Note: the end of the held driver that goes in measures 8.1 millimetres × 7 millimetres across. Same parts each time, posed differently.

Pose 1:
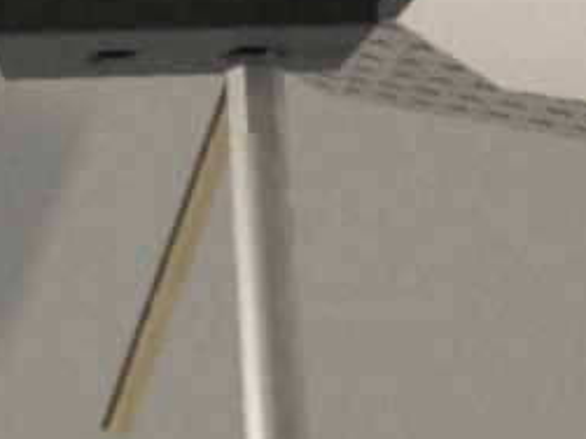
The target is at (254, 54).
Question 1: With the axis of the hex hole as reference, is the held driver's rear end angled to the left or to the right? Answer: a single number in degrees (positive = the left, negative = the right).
0
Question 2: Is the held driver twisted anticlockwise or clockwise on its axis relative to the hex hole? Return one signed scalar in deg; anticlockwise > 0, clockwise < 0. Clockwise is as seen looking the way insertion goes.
0

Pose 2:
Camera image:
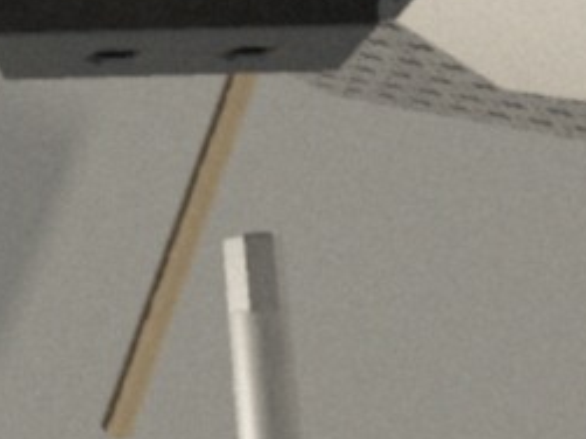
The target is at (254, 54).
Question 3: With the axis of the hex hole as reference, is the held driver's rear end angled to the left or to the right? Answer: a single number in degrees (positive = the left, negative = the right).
-2
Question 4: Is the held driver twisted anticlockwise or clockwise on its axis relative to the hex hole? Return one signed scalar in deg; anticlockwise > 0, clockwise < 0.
-4

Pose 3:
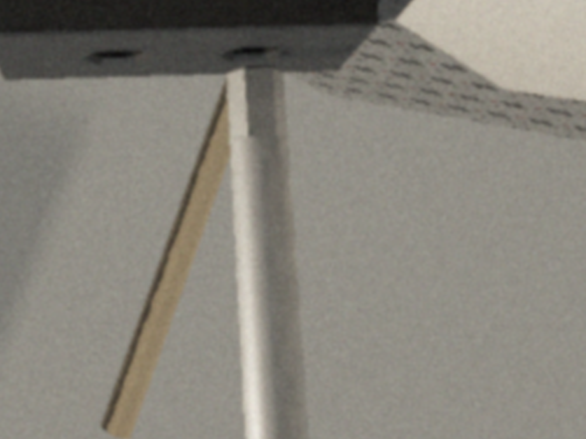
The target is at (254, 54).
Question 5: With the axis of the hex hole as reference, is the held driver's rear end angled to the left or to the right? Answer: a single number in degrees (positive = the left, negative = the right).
0
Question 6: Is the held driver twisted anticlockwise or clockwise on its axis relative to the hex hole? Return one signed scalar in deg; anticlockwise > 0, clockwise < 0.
0

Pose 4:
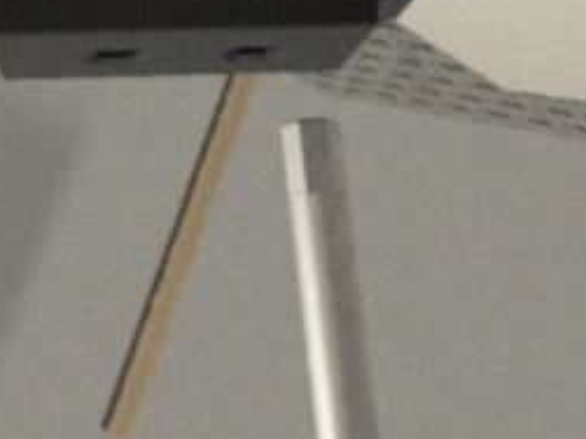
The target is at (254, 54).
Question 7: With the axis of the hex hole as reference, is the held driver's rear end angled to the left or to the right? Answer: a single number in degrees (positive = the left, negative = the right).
-3
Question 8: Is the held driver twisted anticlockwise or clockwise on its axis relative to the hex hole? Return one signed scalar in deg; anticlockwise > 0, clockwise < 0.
+4

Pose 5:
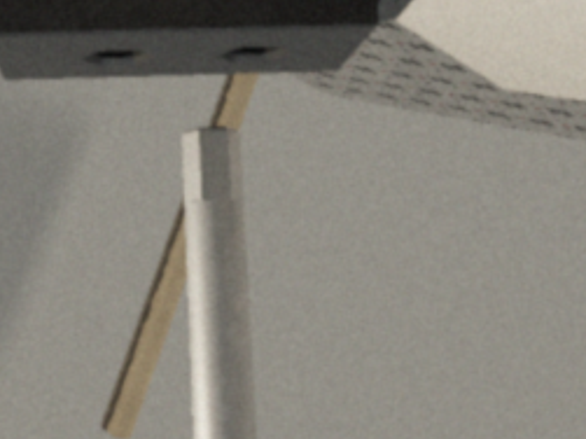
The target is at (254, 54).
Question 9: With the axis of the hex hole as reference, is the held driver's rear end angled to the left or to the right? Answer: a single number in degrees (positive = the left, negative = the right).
0
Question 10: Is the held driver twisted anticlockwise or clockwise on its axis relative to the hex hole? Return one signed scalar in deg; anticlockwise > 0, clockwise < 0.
0

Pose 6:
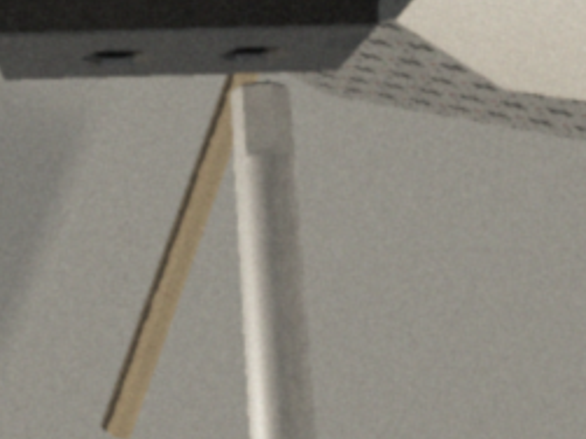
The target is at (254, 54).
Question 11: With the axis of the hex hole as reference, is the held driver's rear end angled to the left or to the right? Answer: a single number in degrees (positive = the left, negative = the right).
0
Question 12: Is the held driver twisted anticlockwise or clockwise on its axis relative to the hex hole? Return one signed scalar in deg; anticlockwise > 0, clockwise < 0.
+14

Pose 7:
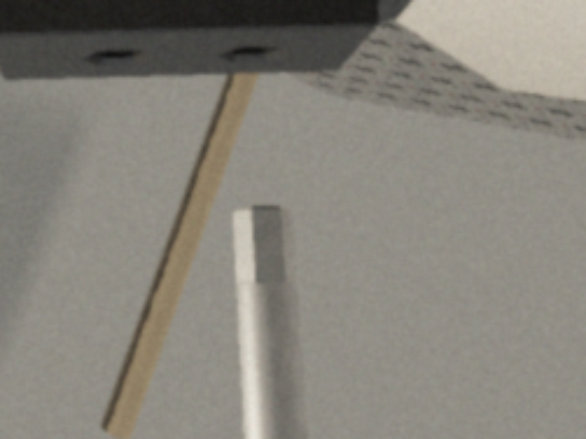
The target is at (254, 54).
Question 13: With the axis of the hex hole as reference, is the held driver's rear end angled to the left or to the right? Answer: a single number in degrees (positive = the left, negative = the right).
0
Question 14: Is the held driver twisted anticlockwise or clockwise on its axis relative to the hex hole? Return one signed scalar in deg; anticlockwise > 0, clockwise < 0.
0

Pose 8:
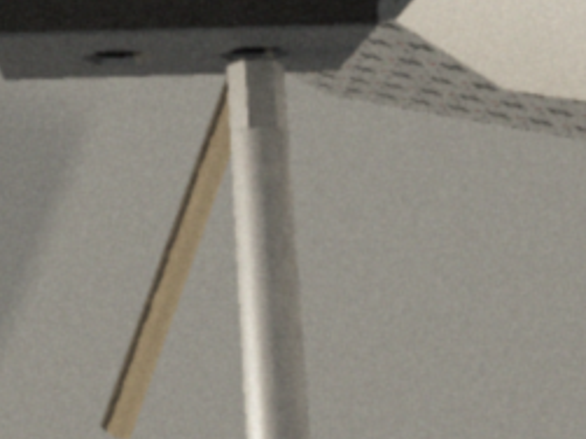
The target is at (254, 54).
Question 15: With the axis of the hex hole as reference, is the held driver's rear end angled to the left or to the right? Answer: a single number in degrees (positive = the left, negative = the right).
0
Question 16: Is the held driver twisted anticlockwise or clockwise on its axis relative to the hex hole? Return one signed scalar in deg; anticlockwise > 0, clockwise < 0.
0
